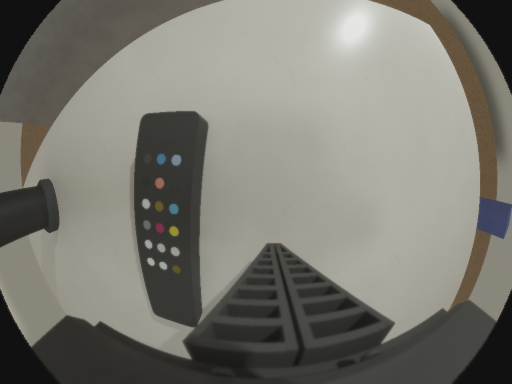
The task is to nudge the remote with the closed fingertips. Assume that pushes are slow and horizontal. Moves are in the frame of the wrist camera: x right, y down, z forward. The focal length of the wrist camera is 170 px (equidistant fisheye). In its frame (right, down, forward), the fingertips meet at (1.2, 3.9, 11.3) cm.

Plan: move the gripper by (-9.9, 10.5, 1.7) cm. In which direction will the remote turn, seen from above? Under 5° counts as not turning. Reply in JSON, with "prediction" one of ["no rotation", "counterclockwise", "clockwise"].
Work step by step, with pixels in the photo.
The push goes from (273, 247) to (175, 324).
In the photo, it goes mostly left.
The center of mass is at (167, 238).
The push's line passes below the center of mass.
Pushing left, below the center of mass, turns it clockwise.
Answer: {"prediction": "clockwise"}

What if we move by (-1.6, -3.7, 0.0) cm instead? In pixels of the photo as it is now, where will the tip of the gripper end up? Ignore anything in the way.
(249, 193)

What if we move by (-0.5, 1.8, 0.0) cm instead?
(265, 270)

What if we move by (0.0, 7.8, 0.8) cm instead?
(269, 322)

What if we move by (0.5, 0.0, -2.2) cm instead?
(285, 259)
